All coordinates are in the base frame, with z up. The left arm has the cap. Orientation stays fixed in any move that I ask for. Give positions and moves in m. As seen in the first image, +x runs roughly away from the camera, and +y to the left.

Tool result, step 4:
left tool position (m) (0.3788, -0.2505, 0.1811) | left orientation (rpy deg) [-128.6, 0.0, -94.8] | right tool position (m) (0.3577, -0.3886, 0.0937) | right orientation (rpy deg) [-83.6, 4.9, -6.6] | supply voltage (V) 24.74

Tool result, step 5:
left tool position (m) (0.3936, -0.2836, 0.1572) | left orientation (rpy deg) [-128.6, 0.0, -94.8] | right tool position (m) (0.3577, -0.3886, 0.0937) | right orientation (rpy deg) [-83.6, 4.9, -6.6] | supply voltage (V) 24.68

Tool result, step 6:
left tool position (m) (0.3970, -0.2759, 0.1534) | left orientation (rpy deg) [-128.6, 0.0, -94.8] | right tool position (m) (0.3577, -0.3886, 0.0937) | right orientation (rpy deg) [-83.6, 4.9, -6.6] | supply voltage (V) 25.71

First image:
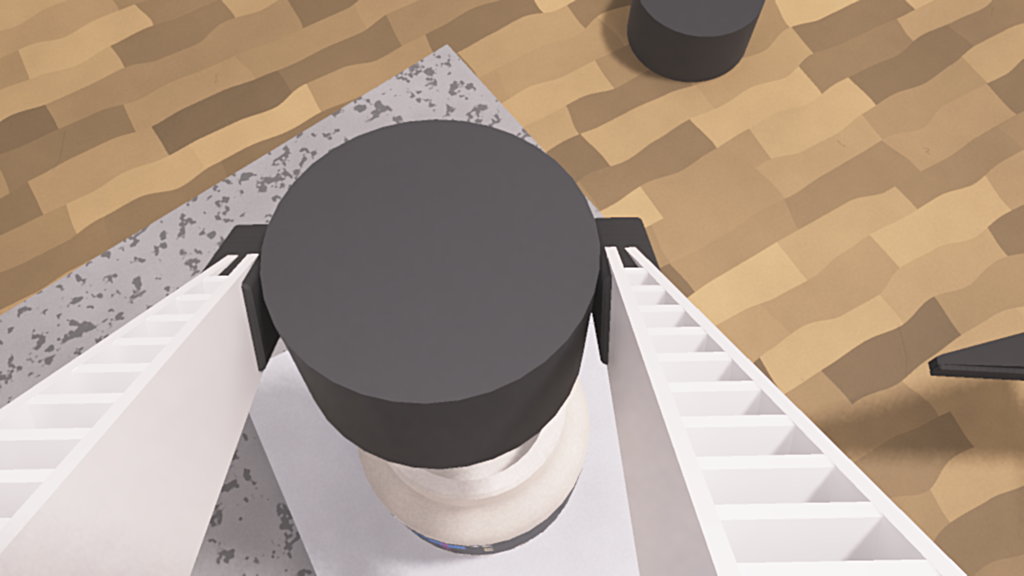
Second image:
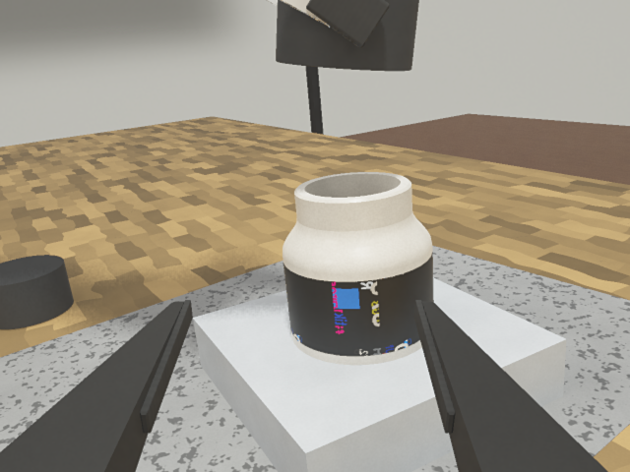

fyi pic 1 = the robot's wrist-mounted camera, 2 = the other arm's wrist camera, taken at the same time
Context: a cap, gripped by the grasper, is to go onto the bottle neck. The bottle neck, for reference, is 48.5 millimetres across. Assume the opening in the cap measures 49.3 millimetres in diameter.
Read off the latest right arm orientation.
[-83.6, 4.9, -6.6]

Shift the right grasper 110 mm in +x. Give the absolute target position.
(0.4677, -0.3886, 0.0937)

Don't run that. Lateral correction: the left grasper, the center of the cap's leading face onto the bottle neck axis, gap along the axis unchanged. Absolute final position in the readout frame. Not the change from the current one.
(0.3970, -0.2773, 0.1534)
